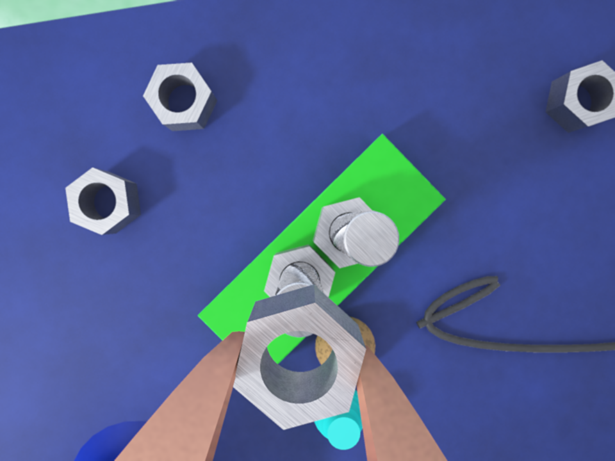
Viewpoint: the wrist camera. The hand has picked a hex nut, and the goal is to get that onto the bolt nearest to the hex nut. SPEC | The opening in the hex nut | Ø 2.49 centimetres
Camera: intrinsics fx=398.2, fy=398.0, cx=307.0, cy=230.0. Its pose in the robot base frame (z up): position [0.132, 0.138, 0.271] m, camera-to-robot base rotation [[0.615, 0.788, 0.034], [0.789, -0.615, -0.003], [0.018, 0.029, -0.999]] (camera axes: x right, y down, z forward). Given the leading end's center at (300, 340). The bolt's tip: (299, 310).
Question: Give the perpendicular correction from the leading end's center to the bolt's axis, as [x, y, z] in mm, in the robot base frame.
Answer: [-5.6, 4.1, 0.0]

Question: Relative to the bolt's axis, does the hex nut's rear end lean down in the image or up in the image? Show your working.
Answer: Leading end at (300, 340)
20 mm back along its center line: (298, 367)
If it were straight, that would be at (299, 359)
The difference has a component of 7.6 px down in the image
At about 3.1 px/mm, that's 7.6 / 3.1 = 2.5 mm
Its rear end leans asin(2.5 / 20) = 7° that way, so its leading end points up in the image
Final answer: down

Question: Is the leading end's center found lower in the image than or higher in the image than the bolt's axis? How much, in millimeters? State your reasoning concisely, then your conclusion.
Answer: Leading end at (300, 340), bolt at (299, 310)
Gap along the axis ≈ 18.6 mm
Pushed straight on, it lands at (300, 326)
Its miss has a component of 16.6 px down in the image
Scale that way ≈ 2.39 px/mm
Offset = 16.6 / 2.39 = 6.9 mm
Final answer: lower, 6.9 mm

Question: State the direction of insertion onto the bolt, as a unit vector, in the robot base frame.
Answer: [0.00, 0.00, -1.00]

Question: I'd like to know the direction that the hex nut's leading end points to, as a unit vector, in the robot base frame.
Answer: [-0.09, 0.09, -0.99]

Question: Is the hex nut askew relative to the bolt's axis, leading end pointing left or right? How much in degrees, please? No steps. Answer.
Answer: right, 1 deg

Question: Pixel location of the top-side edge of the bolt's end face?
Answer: (299, 284)

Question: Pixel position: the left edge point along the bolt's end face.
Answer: (273, 310)

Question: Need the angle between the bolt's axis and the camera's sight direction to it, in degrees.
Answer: 13 deg

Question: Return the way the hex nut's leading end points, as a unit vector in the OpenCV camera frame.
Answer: [0.00, -0.15, 0.99]

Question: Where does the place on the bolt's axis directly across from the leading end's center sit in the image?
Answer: (299, 321)
